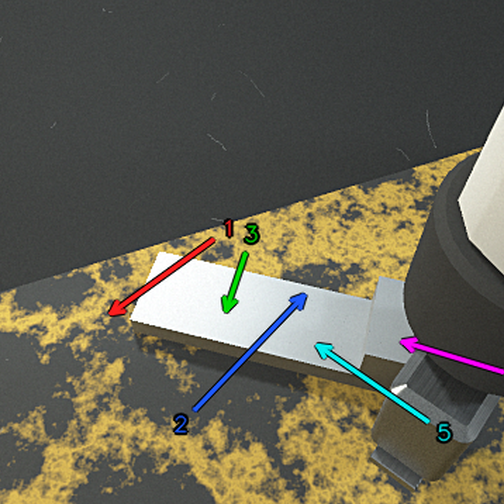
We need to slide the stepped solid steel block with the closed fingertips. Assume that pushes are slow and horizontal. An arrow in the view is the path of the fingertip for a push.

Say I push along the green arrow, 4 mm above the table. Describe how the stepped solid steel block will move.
It slides, and turns counterclockwise by about 25° (seen from above).
